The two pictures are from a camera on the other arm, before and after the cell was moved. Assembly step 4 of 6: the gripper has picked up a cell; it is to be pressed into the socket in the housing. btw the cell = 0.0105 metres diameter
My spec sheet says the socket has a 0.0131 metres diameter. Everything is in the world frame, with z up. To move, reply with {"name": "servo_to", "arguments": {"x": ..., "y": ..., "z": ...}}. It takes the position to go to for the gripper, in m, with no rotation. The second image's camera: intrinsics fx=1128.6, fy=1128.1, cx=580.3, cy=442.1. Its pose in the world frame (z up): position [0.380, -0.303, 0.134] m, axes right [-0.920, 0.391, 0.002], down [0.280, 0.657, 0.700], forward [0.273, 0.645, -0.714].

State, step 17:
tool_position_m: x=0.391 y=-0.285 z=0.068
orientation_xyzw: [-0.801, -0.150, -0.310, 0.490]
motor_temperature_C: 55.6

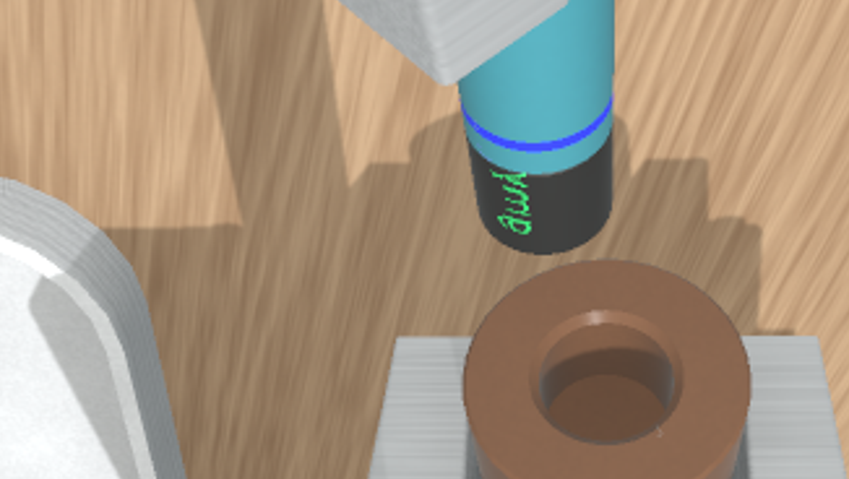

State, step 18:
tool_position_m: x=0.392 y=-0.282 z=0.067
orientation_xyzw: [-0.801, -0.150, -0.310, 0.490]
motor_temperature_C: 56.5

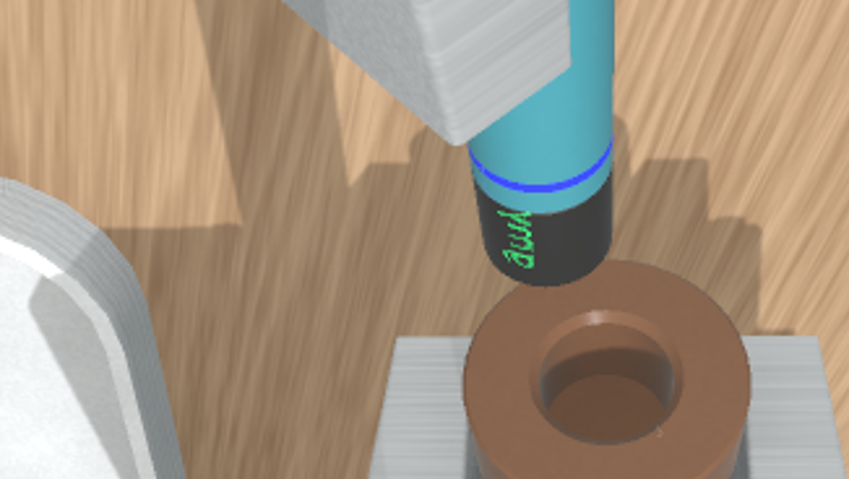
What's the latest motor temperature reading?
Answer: 56.5 C
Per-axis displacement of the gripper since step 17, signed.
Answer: x=0.001 y=0.003 z=-0.001
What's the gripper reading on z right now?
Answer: 0.067
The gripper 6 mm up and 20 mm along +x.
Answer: {"name": "servo_to", "arguments": {"x": 0.412, "y": -0.282, "z": 0.073}}
